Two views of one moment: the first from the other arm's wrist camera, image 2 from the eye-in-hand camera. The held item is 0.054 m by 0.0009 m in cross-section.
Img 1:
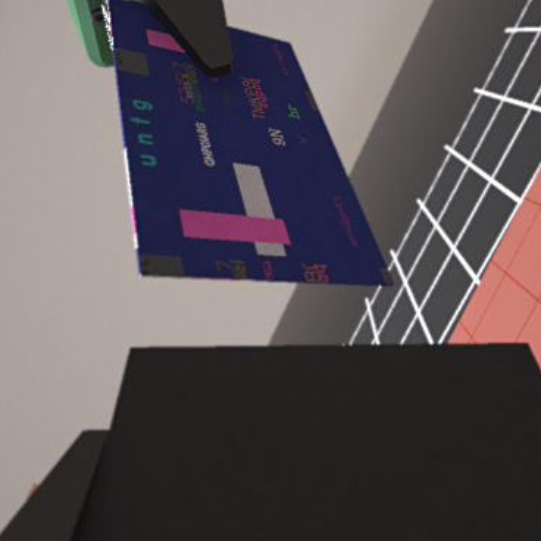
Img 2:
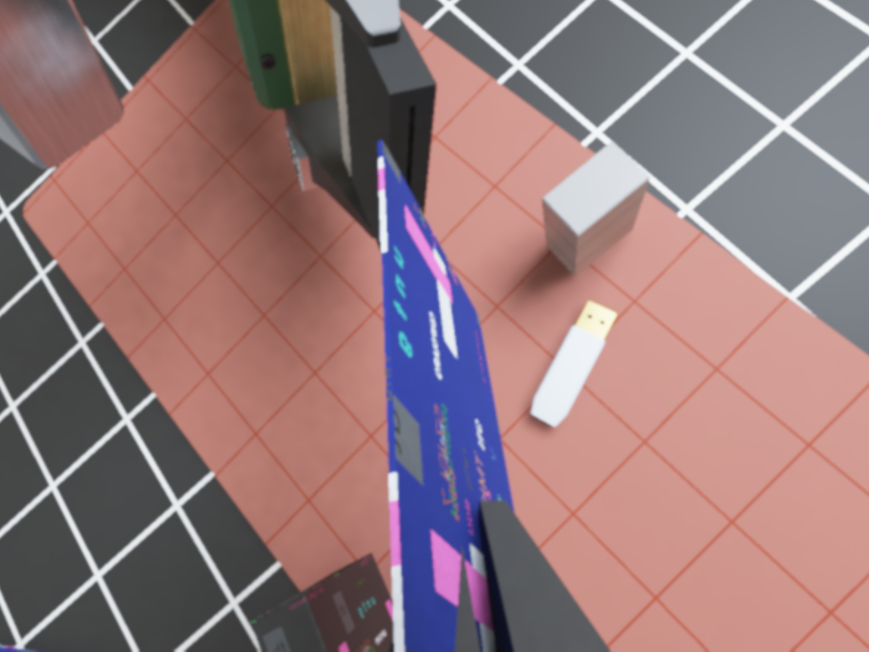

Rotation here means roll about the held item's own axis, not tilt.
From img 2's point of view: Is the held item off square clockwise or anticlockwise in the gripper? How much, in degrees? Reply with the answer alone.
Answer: 23 deg anticlockwise
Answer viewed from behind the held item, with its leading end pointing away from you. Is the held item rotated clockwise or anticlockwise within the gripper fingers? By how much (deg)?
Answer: 23 deg anticlockwise
